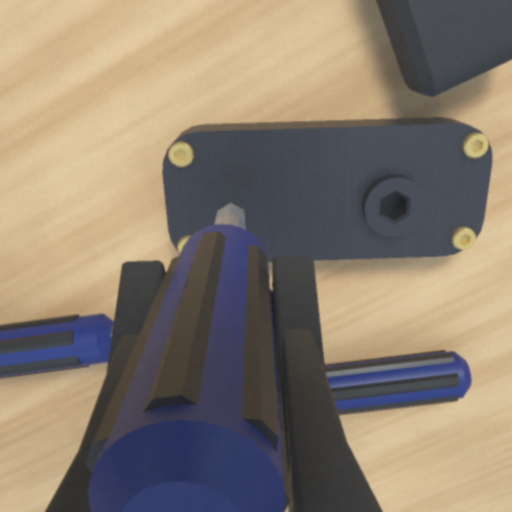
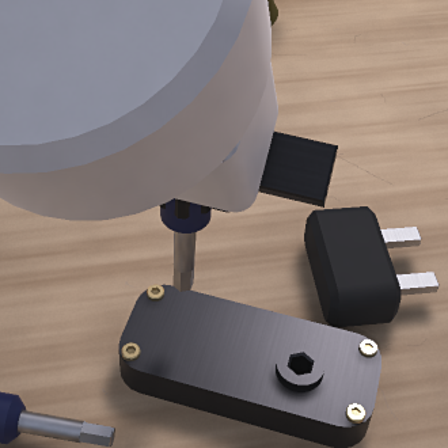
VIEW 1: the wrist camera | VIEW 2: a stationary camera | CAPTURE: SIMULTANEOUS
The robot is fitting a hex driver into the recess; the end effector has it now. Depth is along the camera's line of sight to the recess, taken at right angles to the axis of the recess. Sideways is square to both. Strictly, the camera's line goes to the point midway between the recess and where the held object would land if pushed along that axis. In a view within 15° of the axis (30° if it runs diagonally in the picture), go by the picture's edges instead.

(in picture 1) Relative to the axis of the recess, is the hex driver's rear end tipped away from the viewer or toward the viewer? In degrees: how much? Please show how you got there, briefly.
If it were straight, the hex driver would be seen about 17° from end-on
It's seen about 15° from end-on
Its rear end leans 17 - 15 = 2° toward the viewer, so its tip points away from the viewer
Final answer: Toward, 2°
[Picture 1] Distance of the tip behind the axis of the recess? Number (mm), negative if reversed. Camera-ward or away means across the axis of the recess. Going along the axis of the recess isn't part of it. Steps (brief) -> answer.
Picture 1: tip at (231, 217), recess at (395, 207)
Picture 2: tip at (183, 284), recess at (300, 363)
Let g be the gap along the axis, d the offset away from picture 1's camera, and s the offset to the right in picture 1
s ≈ -37.4 mm
In picture 1 it looks -22.3 mm out along the axis: 0.37 g + 0.87 d + 0.32 s = -22.3
In picture 2 it looks 16.6 mm out along the axis: 0.55 g - 0.79 d + 0.26 s = 16.6
Solving: g = 19.1 mm, d = -20.0 mm
Final answer: -20.0
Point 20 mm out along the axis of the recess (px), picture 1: (416, 231)
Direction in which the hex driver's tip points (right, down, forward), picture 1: [-0.02, -0.37, 0.93]
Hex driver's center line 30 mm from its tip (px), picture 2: (185, 221)
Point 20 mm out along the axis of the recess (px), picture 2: (307, 328)
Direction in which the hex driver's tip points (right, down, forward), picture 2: [-0.05, 0.75, 0.66]
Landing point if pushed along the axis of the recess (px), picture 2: (182, 319)
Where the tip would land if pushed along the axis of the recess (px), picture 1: (234, 195)
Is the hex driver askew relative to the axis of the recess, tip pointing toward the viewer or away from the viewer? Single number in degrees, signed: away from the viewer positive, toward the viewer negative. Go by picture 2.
-2
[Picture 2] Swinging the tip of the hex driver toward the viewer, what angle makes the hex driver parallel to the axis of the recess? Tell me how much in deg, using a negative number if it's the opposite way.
-2
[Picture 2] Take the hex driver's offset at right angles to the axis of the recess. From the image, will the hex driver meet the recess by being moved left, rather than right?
No
